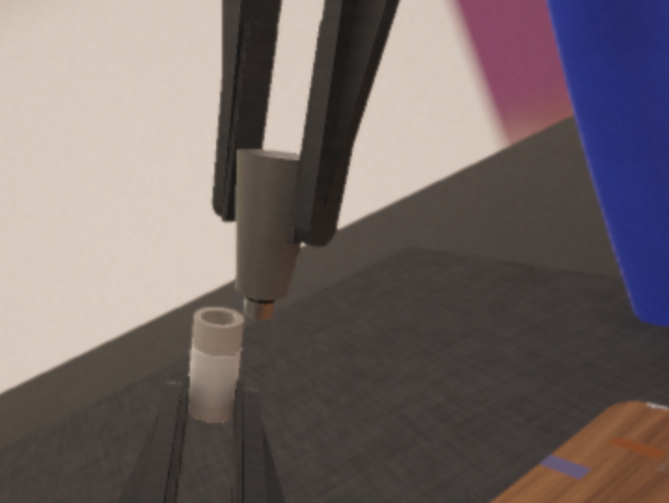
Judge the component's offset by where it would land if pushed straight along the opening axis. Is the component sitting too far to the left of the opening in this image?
No
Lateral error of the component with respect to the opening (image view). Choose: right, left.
Right
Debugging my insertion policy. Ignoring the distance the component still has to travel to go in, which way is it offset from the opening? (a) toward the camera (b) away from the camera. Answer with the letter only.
b
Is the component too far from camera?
Yes
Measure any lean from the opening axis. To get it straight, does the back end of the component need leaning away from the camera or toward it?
Toward the camera
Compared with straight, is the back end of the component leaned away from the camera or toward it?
Away from the camera
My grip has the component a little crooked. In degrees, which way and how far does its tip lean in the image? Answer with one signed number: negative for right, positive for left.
2°
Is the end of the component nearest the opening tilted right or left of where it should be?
left
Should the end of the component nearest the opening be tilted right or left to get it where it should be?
right
